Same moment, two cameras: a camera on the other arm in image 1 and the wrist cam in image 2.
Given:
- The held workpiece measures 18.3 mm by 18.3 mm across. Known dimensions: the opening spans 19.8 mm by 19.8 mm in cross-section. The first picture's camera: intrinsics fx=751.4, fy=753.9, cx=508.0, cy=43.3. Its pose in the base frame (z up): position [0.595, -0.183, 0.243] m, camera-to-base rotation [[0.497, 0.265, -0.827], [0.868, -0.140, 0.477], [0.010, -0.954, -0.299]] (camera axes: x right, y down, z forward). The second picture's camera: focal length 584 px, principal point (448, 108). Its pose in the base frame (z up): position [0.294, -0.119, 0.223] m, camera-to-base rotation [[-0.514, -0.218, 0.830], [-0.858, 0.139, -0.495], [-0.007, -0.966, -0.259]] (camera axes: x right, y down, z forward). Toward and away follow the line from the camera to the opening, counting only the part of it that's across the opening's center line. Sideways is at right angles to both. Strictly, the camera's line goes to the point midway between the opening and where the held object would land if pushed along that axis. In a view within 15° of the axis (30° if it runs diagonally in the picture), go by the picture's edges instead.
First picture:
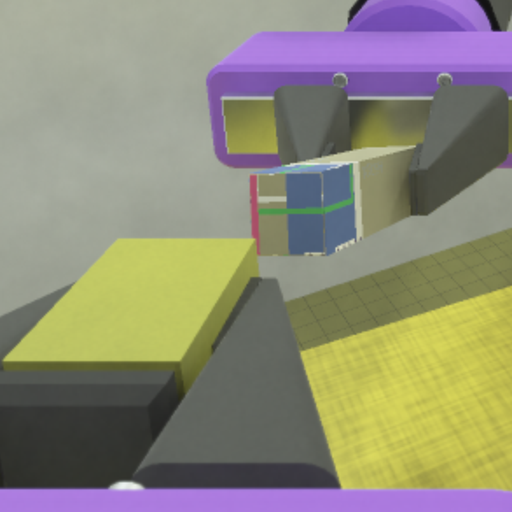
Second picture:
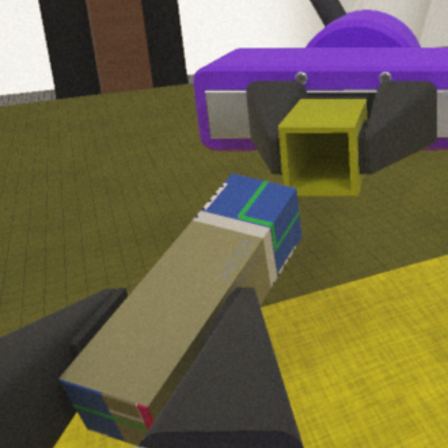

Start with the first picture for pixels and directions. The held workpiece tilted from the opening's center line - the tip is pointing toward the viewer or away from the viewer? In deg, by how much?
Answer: toward, 7°

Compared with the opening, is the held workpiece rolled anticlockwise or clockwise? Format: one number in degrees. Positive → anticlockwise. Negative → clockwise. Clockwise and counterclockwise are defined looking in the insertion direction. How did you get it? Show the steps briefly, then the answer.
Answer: Across its tip, its midline runs from (284, 172) to (288, 256)
Matched to the opening, that would run from (288, 172) to (284, 256)
So it's rolled about 6° clockwise
=> -6

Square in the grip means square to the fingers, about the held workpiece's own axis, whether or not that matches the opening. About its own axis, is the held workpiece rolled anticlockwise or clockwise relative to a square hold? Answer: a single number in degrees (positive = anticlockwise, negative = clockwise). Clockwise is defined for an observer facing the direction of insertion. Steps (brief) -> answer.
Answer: Across its tip, its midline runs from (284, 172) to (288, 256)
Square in the fingers, that would run from (286, 172) to (286, 256)
So it's rolled about 4° clockwise
=> -4

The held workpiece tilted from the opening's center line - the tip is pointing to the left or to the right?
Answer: left

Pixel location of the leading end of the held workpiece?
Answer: (286, 214)

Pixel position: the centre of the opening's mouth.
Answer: (195, 296)

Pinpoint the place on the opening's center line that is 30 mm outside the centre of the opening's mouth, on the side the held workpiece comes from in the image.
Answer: (250, 214)

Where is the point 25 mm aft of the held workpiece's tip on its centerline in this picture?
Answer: (340, 196)

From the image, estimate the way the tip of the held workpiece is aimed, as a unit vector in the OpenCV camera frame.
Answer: [-0.26, -0.04, -0.97]

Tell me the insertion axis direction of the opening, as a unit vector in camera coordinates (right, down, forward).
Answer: [0.00, 0.28, -0.96]

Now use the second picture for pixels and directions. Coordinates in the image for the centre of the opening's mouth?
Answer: (318, 162)

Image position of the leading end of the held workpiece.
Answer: (268, 205)

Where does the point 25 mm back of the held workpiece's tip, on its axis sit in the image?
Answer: (216, 277)

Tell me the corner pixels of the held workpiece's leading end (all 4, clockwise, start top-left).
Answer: (232, 172), (297, 187), (302, 236), (242, 221)

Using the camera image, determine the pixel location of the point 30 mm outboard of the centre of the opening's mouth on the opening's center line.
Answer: (297, 202)

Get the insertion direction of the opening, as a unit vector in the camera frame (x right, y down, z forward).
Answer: [-0.02, -0.28, 0.96]

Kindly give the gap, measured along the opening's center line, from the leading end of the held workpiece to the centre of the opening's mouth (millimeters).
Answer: 30.6 mm

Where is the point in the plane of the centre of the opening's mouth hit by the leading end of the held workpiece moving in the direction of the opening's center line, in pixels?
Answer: (294, 163)

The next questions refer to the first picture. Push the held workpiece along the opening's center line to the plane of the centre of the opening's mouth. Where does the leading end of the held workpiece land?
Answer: (238, 298)

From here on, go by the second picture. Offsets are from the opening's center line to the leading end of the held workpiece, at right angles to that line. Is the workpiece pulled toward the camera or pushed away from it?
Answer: pushed

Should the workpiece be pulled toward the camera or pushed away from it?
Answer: pulled
